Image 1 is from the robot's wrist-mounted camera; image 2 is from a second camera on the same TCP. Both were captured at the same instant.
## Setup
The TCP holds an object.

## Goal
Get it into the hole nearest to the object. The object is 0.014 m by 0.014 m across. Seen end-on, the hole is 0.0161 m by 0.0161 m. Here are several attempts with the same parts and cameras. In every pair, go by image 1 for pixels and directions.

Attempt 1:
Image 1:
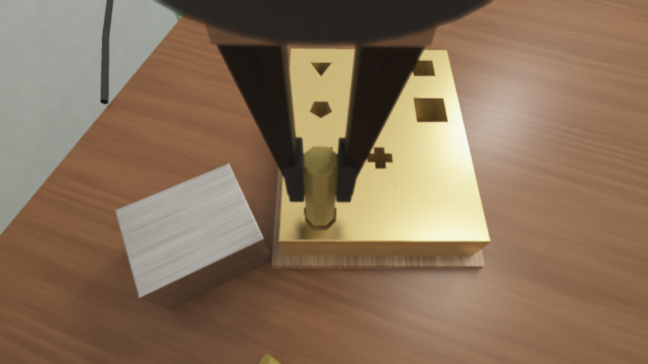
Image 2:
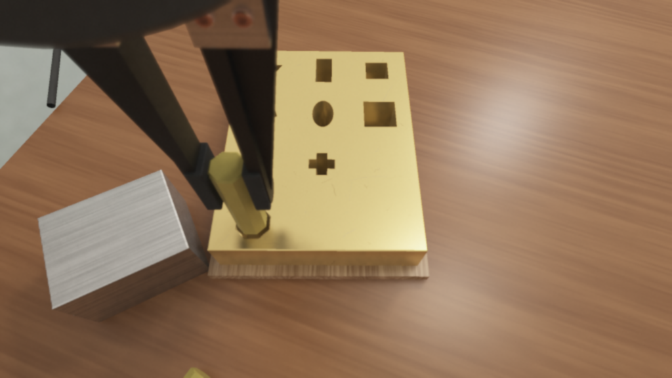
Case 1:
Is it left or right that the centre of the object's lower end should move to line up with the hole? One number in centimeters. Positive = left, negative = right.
0.0
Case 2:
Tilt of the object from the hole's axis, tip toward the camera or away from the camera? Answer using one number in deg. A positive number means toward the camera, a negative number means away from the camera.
0

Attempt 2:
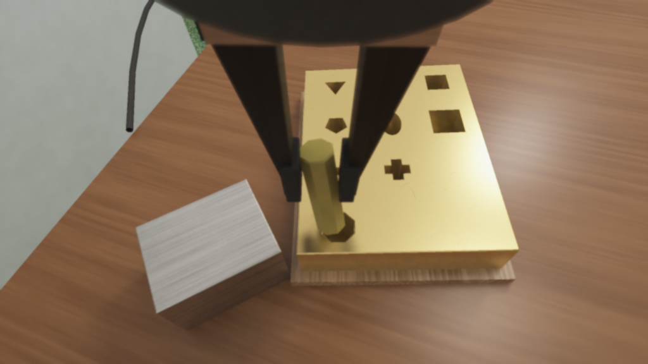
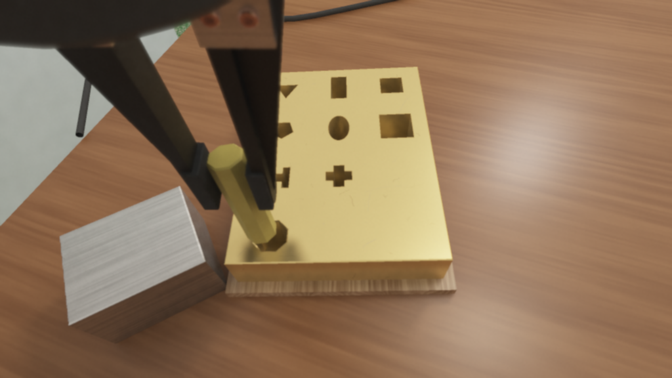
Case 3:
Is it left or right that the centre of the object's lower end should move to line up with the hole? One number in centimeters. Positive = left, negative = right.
-0.4
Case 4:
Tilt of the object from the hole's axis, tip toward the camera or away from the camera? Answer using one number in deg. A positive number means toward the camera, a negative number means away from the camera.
7
